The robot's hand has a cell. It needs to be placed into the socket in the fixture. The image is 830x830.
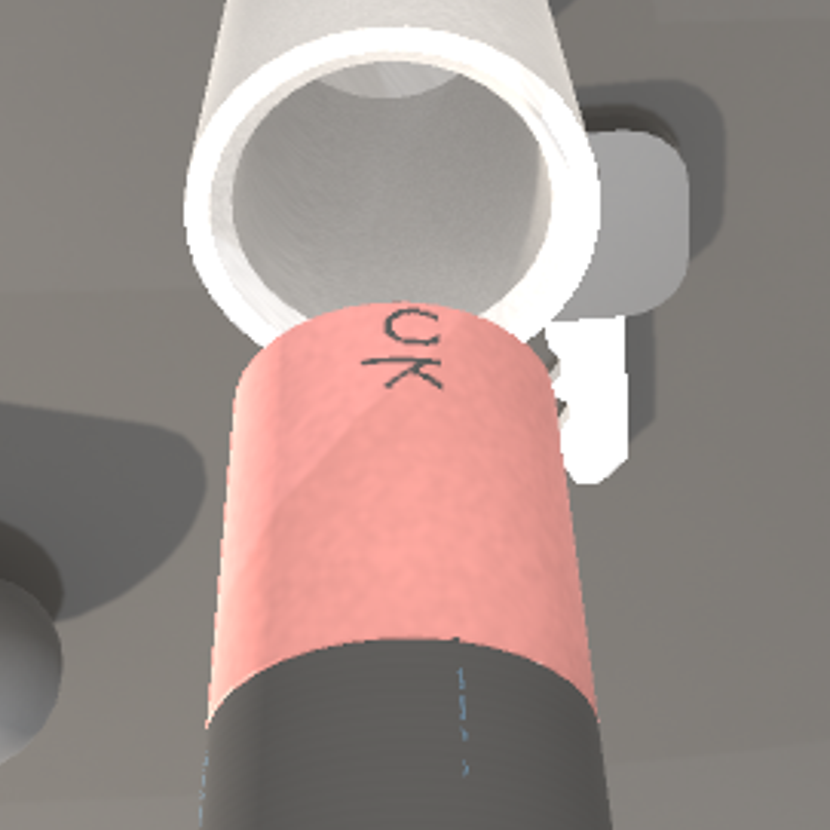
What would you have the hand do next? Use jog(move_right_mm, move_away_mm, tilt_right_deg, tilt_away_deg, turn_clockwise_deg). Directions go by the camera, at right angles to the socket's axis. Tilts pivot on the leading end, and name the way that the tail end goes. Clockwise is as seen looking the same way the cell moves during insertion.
jog(0.2, -4.7, 0, -13, 0)
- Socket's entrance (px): (392, 217)
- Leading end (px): (394, 406)
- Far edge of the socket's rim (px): (396, 349)
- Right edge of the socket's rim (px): (554, 212)
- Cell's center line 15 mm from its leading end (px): (400, 649)
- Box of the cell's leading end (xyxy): [235, 296, 553, 501]
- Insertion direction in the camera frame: [-0.02, -0.45, 0.89]
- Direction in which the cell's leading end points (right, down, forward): [-0.02, -0.64, 0.77]
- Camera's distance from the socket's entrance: 9.2 cm
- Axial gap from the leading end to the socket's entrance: 13.1 mm
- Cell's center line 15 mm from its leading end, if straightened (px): (400, 605)
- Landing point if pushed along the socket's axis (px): (391, 278)
